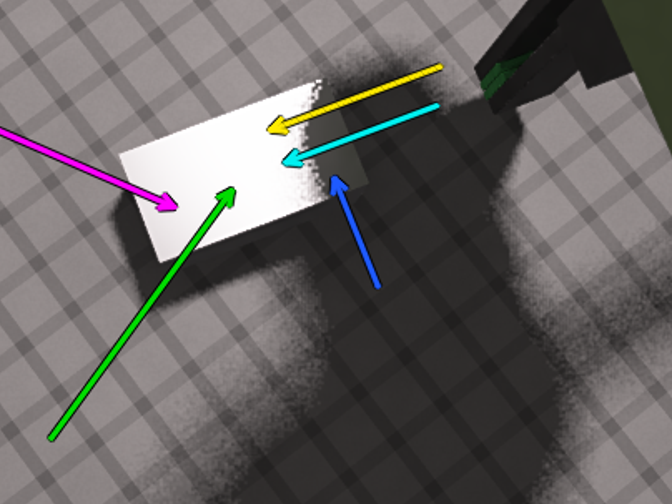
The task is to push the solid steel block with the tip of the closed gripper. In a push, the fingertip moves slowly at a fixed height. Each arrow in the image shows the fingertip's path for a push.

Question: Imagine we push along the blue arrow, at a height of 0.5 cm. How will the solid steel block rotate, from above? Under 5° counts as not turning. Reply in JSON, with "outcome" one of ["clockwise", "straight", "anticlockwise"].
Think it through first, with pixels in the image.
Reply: The push goes from [377, 286] to [334, 178].
In the image, it goes mostly up.
The center of mass is at [242, 180]. Projected to the push's height, it's at [242, 186].
The push's line passes right of the center of mass.
Pushing up, right of the center of mass, turns it counterclockwise.
Answer: {"outcome": "anticlockwise"}
